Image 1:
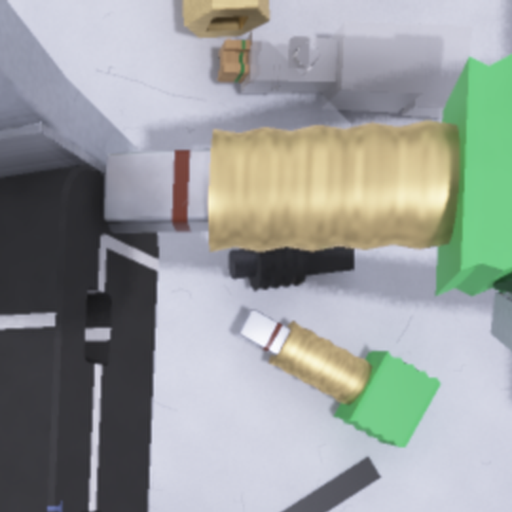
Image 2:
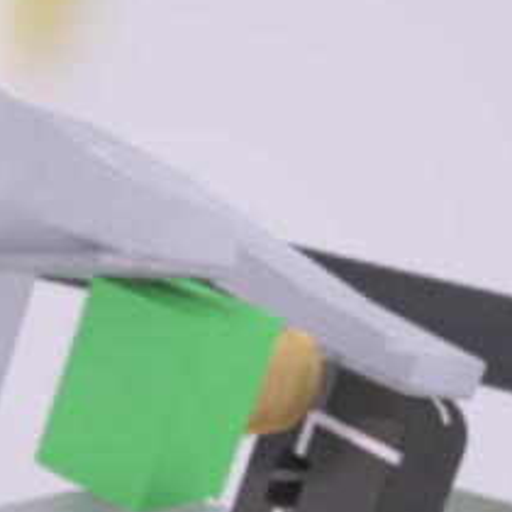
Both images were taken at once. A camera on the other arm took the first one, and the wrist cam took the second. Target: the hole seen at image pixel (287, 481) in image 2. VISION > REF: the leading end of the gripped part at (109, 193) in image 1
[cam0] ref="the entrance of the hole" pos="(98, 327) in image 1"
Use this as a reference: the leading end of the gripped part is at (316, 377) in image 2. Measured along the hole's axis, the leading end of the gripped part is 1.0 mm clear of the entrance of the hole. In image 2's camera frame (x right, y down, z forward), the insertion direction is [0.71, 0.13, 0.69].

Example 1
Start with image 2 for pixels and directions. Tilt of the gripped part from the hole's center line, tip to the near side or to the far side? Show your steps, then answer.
Tip at (316, 377)
50 mm back along its center line: (146, 391)
If it were straight, that would be at (40, 337)
The difference has a component of 91.9 px to the near side
At about 5.99 px/mm, that's 91.9 / 5.99 = 15.3 mm
Its tail end leans asin(15.3 / 50) = 18° that way, so its tip points to the far side
So: Far side

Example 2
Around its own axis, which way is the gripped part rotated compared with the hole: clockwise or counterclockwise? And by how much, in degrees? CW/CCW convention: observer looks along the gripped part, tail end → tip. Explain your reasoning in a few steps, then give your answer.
Across its tip, its midline runs from (307, 403) to (326, 351)
Matched to the hole, that would run from (307, 403) to (326, 351)
So it's rolled about 0°
So: 0°

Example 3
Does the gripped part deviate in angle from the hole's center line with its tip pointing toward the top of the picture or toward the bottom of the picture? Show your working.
Tip at (316, 377)
50 mm back along its center line: (146, 391)
If it were straight, that would be at (40, 337)
The difference has a component of 47.3 px toward the bottom of the picture
At about 9.25 px/mm, that's 47.3 / 9.25 = 5.1 mm
Its tail end leans asin(5.1 / 50) = 6° that way, so its tip points toward the top of the picture
So: Up

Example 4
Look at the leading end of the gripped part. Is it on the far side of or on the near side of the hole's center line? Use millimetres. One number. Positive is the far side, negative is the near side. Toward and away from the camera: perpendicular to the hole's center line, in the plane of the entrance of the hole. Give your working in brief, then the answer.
Image 2: tip at (316, 377), hole at (287, 481)
Image 1: tip at (109, 193), hole at (98, 327)
Let g be the gap along the axis, d the offset away from image 2's camera, and s the offset downward in image 2
s ≈ -15.2 mm
In image 2 it looks -3.8 mm out along the axis: 0.64 g + 0.77 d + 0.06 s = -3.8
In image 1 it looks 2.0 mm out along the axis: 0.87 g - 0.49 d + 0.08 s = 2.0
Solving: g = 1.1 mm, d = -4.6 mm
So: -4.6

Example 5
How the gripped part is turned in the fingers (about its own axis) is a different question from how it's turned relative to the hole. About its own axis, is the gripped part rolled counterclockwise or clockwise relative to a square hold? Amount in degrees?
19° clockwise
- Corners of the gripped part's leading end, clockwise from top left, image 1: (106, 153), (114, 167), (111, 232), (103, 221)
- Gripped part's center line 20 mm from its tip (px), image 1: (280, 189)
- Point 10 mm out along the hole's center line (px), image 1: (173, 323)
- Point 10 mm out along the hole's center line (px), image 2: (241, 479)
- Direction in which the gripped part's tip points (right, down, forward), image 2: [0.47, 0.02, 0.88]
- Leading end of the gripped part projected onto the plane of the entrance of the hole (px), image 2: (321, 378)
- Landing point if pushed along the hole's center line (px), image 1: (101, 194)
